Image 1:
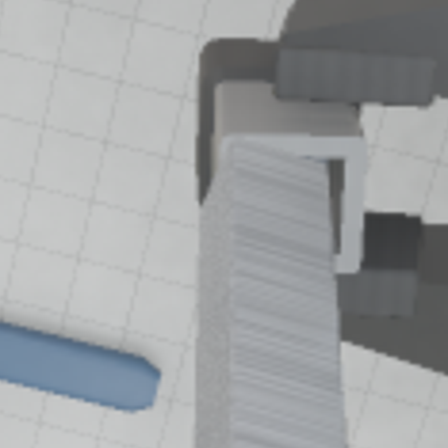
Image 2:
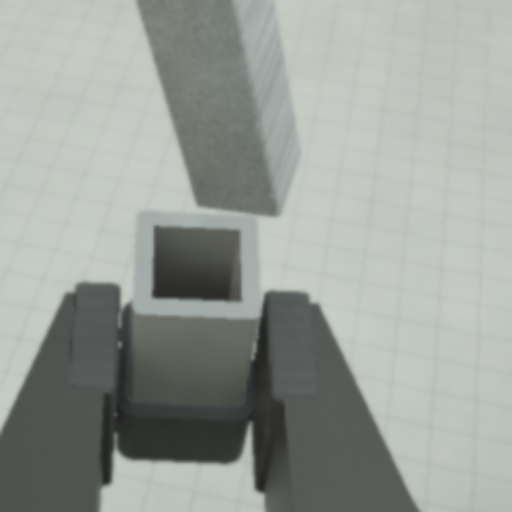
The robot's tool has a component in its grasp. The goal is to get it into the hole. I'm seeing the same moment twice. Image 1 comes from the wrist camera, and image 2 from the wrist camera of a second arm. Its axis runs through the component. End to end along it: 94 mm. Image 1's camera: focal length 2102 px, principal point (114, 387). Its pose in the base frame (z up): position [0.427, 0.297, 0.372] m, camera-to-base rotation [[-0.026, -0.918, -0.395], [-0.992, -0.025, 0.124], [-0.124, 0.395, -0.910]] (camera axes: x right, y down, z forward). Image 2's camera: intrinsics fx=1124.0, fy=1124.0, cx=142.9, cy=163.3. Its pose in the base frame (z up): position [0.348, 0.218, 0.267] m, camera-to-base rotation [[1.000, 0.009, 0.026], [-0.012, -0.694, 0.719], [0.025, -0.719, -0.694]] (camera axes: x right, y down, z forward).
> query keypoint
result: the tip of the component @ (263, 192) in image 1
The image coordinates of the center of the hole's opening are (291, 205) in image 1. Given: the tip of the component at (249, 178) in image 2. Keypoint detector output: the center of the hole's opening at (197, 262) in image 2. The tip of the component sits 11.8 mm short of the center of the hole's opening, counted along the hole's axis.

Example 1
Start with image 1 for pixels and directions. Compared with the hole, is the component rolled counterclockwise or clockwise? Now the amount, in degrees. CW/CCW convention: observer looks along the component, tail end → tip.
Clockwise, 18°
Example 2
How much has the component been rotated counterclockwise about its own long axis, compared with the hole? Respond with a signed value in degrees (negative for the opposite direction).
-18
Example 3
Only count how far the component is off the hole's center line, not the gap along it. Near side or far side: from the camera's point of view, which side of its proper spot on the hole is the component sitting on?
Near side
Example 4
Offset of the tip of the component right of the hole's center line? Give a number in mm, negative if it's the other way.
-2.6
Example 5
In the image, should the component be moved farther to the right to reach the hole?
Yes
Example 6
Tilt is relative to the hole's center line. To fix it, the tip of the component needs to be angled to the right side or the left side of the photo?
It needs to be angled to the left side.
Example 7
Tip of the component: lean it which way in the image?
Left
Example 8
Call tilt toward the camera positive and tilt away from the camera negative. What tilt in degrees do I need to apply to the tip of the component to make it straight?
-14°
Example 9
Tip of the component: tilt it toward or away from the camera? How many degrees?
Away, 14°
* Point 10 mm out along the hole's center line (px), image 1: (297, 236)
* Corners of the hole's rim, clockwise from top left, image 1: (242, 155), (345, 157), (339, 254), (238, 252)
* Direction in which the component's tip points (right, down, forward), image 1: [0.04, -0.61, 0.79]
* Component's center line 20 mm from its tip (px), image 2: (218, 50)
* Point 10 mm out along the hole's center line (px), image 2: (203, 212)
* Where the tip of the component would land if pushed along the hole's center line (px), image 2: (238, 239)
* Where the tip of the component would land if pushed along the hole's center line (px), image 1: (257, 157)
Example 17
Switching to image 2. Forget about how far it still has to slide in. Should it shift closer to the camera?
Yes
